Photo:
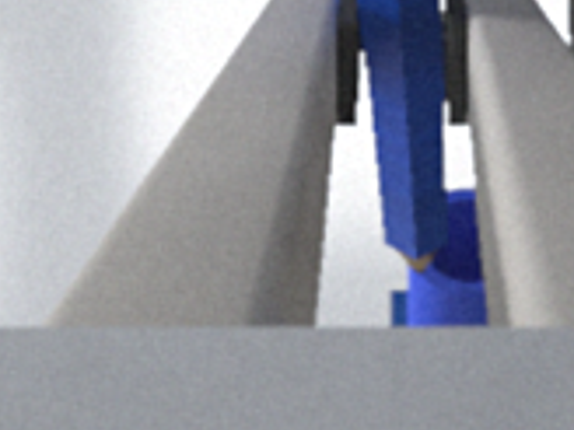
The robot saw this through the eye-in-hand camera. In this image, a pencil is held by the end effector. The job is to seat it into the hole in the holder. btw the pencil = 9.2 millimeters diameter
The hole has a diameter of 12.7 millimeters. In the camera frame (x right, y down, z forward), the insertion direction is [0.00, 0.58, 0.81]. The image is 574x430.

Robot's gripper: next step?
Swing the pencil's tail end 2° right, pivoting on its leading end. Shift the pencil 6.4 mm right and 5.8 mm away from the camera. Then slide it straight in.
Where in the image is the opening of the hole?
(468, 240)
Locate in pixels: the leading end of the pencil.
(419, 271)
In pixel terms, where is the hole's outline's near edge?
(467, 282)
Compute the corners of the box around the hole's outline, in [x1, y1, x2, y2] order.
[422, 199, 515, 282]
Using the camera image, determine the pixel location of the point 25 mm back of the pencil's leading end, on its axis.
(412, 176)
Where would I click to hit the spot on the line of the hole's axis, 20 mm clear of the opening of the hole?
(475, 165)
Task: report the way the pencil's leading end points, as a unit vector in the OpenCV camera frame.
[0.04, 0.59, 0.81]
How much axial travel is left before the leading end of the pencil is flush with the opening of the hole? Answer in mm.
1.5 mm
